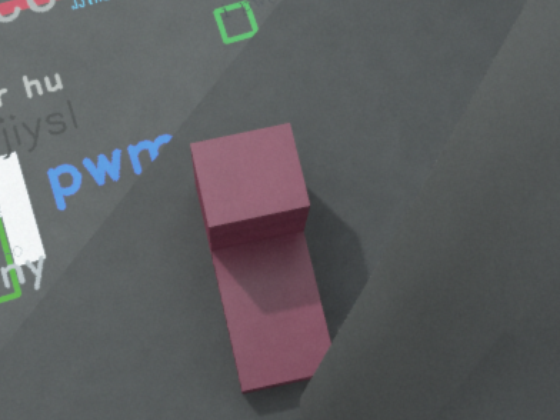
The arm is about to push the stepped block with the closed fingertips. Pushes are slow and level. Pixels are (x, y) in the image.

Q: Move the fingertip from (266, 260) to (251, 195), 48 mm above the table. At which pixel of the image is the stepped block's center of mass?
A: (256, 229)

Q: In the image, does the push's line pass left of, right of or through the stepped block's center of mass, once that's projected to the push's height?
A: Through it

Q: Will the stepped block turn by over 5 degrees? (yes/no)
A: no
